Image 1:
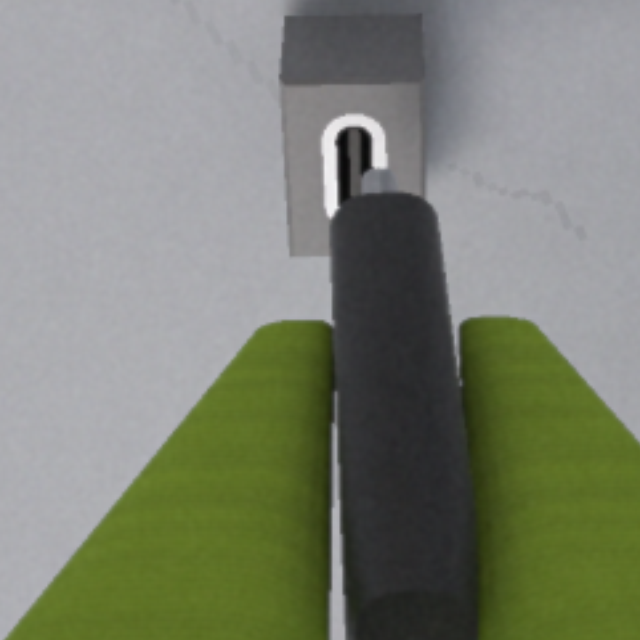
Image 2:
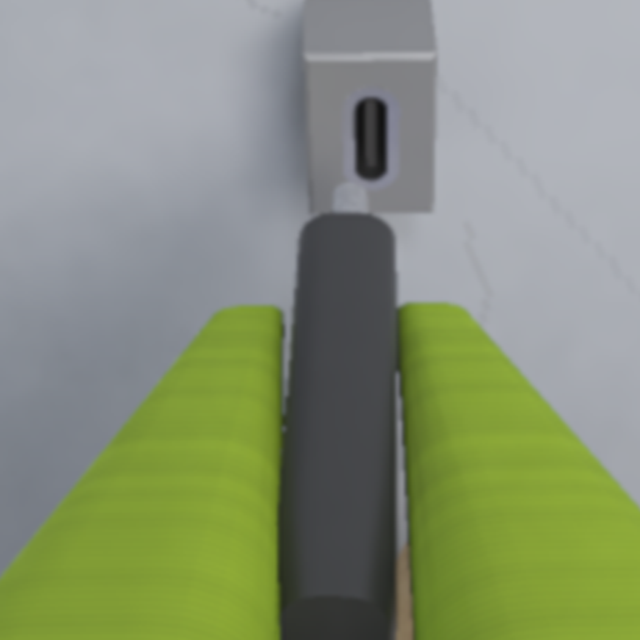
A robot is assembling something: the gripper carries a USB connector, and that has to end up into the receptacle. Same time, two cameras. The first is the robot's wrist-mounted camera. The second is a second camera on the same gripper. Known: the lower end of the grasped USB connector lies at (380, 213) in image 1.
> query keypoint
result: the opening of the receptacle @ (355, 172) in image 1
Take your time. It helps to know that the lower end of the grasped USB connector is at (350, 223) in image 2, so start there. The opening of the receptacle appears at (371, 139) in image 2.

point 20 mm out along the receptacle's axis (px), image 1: (352, 356)
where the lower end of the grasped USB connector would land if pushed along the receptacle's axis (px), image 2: (348, 160)

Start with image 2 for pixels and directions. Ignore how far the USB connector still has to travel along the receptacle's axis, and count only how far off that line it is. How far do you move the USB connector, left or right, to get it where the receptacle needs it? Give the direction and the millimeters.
1.9 mm right

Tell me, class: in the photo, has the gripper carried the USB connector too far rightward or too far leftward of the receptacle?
It has carried it too far leftward.
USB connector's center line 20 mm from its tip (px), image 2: (343, 419)
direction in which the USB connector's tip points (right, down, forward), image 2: [0.04, -0.53, 0.85]
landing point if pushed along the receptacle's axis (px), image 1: (379, 149)
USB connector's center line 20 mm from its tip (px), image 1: (396, 418)
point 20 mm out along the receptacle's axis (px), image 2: (380, 313)

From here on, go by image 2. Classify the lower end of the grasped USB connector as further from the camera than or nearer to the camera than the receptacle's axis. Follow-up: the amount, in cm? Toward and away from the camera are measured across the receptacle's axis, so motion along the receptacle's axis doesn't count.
0.20 cm further
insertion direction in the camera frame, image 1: [0.00, -0.48, 0.87]

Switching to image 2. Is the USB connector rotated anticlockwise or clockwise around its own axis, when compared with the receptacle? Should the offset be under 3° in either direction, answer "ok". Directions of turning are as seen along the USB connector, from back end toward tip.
ok

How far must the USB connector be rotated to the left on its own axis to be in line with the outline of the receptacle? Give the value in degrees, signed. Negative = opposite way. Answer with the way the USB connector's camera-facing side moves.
0

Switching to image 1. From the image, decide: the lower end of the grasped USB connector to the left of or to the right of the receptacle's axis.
right

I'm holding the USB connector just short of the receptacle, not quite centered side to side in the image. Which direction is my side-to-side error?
Rightward.
